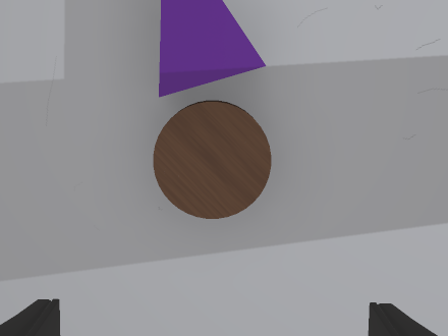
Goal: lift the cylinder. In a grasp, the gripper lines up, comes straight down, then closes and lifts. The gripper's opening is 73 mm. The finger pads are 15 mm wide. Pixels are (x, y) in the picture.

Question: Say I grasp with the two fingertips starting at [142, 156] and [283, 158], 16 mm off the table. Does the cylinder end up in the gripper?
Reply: Yes.
